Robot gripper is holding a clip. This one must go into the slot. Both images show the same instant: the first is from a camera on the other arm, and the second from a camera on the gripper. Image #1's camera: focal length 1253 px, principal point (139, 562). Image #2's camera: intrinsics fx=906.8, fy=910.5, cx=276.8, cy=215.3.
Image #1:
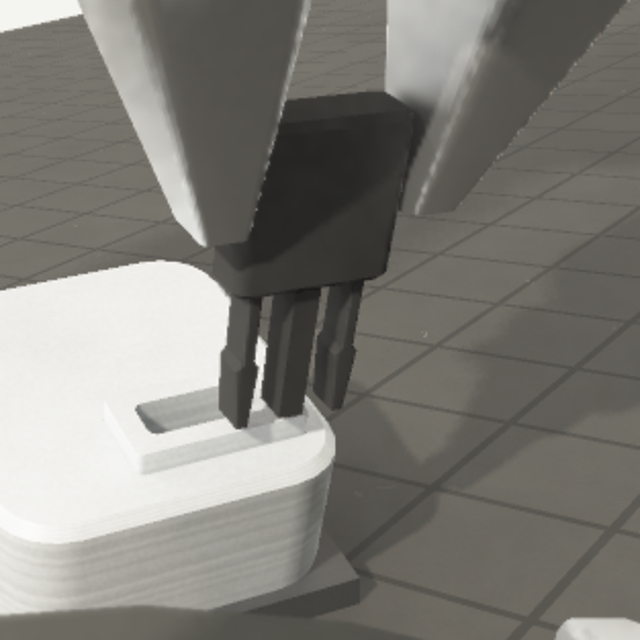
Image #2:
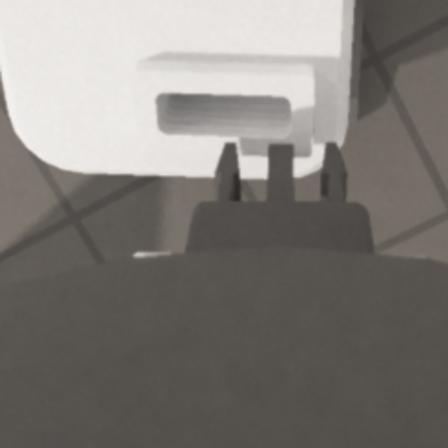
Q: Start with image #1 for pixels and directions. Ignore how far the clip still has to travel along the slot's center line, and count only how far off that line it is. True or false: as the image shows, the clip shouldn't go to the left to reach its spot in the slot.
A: False
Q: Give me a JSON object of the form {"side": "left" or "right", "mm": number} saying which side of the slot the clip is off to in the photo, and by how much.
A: {"side": "right", "mm": 10}
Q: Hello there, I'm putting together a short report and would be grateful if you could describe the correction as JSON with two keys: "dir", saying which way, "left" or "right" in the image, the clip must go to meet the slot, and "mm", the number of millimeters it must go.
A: {"dir": "left", "mm": 10}
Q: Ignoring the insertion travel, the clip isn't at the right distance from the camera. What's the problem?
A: It's too close to the camera.
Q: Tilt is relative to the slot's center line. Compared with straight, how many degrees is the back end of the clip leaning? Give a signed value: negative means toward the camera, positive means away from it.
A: +6°
